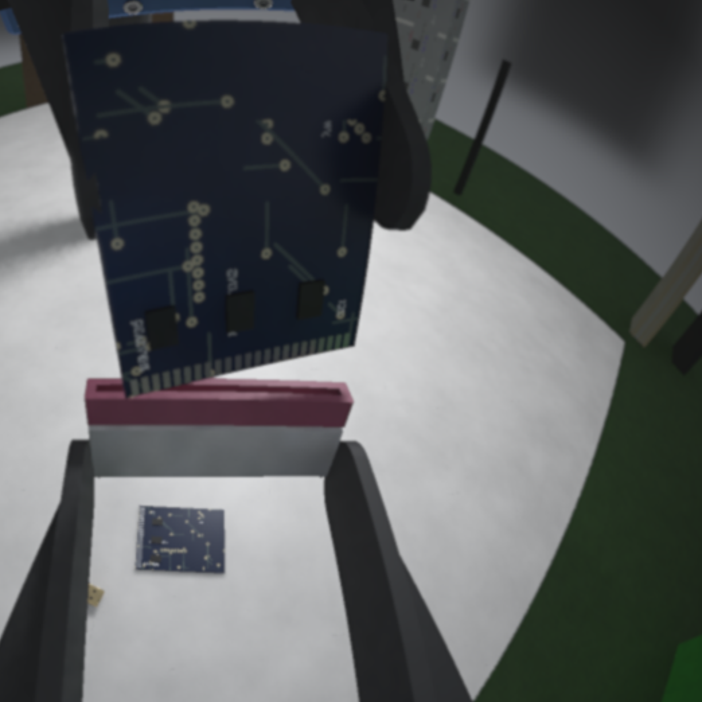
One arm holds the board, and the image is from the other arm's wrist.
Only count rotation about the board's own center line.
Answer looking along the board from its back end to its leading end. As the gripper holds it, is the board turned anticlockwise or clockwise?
Anticlockwise

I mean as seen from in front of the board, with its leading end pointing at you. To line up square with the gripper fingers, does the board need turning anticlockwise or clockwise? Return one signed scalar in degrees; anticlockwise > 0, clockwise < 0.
+15

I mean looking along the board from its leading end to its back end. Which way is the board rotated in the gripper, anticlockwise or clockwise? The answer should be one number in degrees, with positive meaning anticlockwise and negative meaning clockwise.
-15
